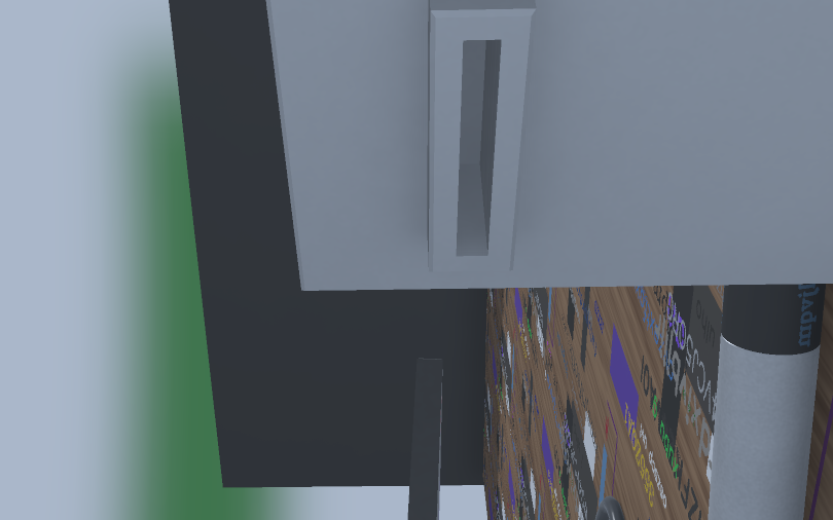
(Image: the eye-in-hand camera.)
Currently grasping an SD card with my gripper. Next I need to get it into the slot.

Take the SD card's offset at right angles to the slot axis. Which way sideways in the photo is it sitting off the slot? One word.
left

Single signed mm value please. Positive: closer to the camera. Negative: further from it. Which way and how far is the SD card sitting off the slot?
-20

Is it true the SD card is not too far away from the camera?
No

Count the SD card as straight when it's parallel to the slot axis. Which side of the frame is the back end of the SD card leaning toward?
Left

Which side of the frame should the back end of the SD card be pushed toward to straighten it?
Right
